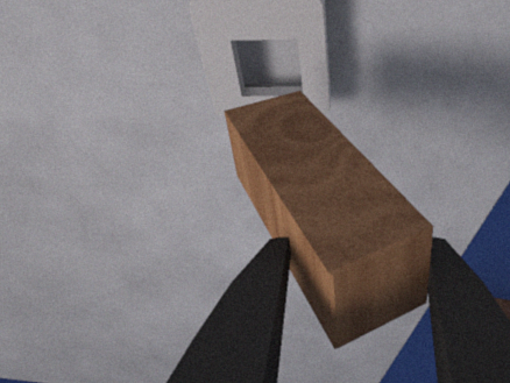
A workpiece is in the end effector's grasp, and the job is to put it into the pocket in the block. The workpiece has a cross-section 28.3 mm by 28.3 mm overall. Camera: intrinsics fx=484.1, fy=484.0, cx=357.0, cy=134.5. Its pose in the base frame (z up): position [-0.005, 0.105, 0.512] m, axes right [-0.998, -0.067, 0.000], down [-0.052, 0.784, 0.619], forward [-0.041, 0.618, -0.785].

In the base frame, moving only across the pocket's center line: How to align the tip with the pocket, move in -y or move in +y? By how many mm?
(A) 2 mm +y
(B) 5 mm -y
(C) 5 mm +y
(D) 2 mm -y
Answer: A

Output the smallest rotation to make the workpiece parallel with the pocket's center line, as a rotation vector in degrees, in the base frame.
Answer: [-7, 29, 0]

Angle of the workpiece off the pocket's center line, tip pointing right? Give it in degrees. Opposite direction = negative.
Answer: -26

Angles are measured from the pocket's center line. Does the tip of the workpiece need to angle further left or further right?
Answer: Further right

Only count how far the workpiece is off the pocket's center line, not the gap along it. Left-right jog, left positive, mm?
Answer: 6 mm

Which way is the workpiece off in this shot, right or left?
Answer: It's off to the right.

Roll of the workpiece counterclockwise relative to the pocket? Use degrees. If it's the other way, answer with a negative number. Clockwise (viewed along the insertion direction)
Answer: -1

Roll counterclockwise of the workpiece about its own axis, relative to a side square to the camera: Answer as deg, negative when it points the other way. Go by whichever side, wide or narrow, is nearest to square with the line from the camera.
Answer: -23

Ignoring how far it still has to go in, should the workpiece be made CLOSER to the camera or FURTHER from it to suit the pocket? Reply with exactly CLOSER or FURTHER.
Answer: FURTHER

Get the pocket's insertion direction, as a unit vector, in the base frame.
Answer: [0.00, 0.00, -1.00]

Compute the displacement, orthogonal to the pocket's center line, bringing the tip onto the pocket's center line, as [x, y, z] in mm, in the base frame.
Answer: [6.7, 1.5, 0.0]

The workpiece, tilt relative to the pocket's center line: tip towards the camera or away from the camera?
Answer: Away

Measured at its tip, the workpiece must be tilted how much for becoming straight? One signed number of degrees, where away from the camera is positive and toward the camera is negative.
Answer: -15°
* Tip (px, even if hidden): (267, 132)
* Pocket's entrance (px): (268, 69)
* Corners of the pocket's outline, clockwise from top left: (230, 40), (297, 39), (303, 95), (241, 96)
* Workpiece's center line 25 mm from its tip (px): (293, 167)
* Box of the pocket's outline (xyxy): [230, 39, 303, 96]
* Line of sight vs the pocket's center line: 32°
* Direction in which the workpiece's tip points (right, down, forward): [-0.48, -0.47, 0.74]
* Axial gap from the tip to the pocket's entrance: 48 mm
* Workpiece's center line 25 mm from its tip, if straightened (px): (256, 179)
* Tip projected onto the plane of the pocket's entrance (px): (283, 66)
